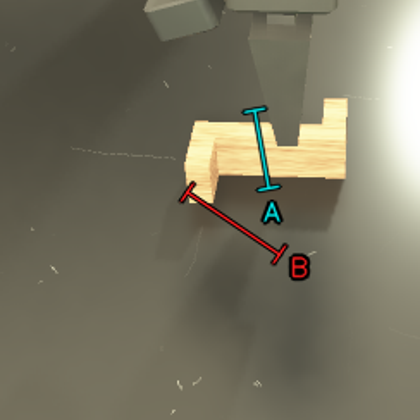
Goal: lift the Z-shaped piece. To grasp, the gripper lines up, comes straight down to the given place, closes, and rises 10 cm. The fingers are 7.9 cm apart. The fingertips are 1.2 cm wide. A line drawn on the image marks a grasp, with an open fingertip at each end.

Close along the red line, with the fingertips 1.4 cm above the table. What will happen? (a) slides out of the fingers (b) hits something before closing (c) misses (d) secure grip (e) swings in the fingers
b
